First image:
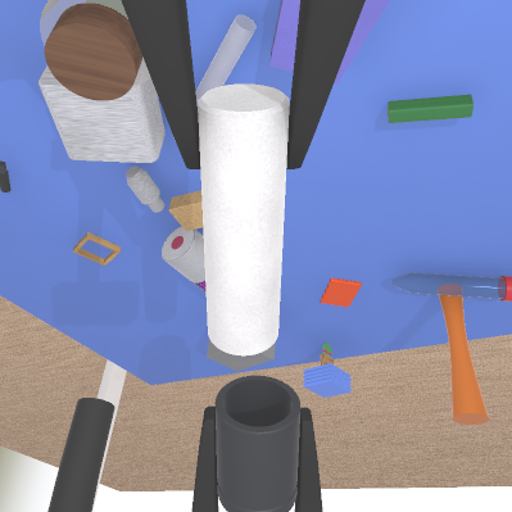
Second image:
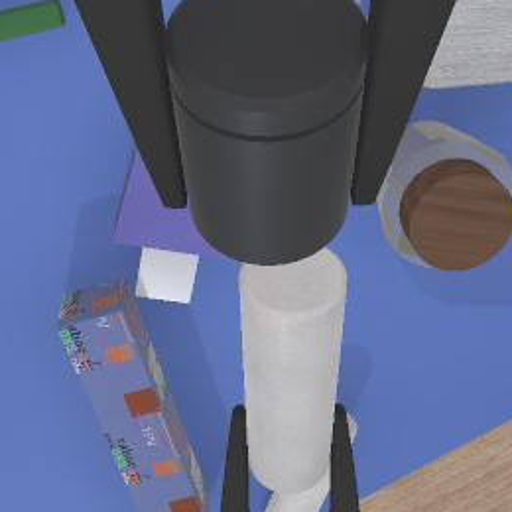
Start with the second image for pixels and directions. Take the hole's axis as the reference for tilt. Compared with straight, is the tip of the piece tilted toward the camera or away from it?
The tip is tilted 10° away from the camera.
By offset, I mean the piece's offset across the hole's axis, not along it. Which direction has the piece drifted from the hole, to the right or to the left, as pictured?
It has drifted to the right.
